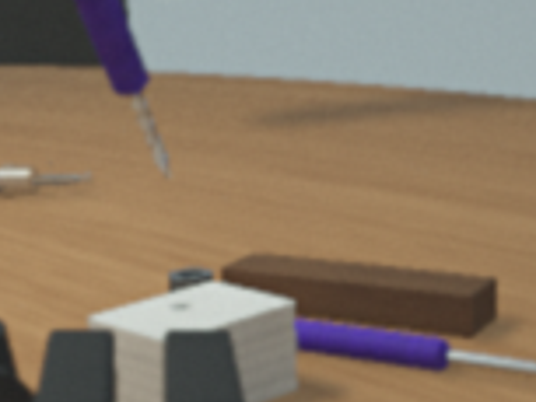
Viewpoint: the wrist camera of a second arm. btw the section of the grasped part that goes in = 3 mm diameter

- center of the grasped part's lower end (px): [168, 177]
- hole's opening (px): [181, 305]
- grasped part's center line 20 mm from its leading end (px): [141, 109]
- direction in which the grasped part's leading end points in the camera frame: [0.30, 0.59, 0.75]
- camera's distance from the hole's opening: 26.4 cm
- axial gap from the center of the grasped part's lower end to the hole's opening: 30 mm
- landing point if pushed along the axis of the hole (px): [178, 310]
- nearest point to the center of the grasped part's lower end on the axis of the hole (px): [172, 174]
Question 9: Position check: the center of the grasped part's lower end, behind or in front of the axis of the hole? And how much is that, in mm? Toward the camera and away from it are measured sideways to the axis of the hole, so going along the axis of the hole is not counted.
Unclear from this view: probably between 7 mm in front and 6 mm behind. A closer look or another angle would help.
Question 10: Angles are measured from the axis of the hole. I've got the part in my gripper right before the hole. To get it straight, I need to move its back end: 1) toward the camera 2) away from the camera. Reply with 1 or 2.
2
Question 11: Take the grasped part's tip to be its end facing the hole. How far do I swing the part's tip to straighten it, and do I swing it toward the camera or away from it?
33°, toward the camera
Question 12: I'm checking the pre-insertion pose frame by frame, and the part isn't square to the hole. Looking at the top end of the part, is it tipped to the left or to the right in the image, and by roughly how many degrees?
To the left, about 13°
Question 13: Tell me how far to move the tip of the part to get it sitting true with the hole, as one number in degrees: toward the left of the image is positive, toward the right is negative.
13°
